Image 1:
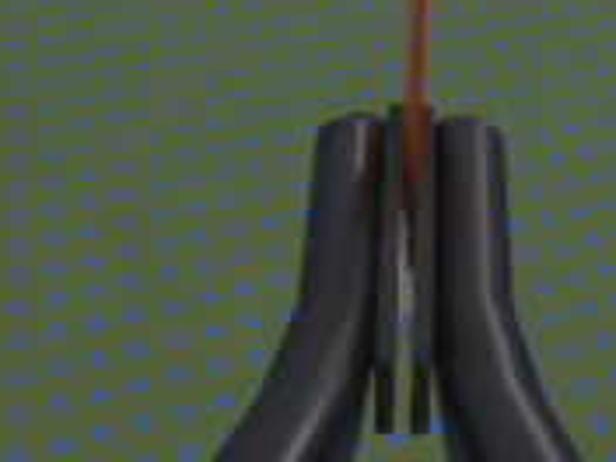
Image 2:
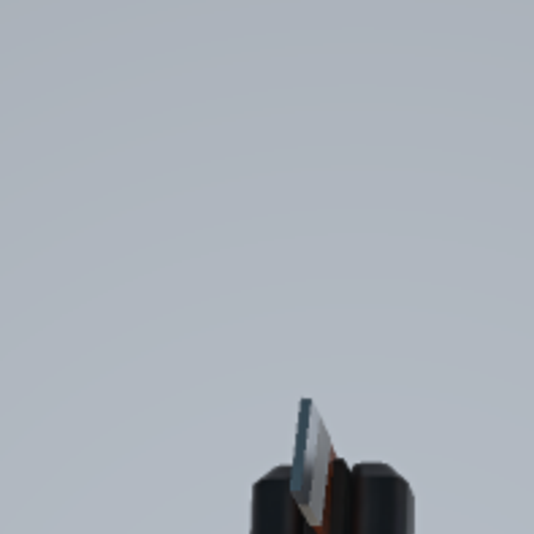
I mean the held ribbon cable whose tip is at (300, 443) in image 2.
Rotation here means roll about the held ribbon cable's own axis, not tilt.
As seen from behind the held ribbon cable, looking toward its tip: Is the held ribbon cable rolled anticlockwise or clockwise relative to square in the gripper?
Anticlockwise
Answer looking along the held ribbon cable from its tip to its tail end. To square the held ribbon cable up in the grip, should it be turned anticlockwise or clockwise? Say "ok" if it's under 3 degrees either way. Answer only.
Anticlockwise
